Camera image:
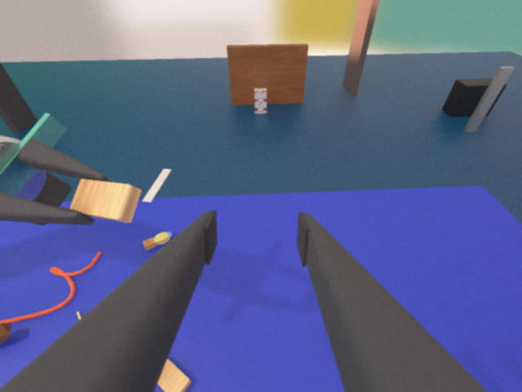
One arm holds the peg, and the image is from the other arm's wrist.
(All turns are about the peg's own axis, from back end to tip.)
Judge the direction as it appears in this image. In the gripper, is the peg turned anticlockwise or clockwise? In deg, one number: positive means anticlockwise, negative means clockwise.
11
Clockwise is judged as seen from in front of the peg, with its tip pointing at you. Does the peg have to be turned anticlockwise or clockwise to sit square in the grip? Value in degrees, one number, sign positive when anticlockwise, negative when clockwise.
-11
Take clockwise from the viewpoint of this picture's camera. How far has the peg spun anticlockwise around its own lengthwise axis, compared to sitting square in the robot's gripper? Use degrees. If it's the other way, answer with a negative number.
11
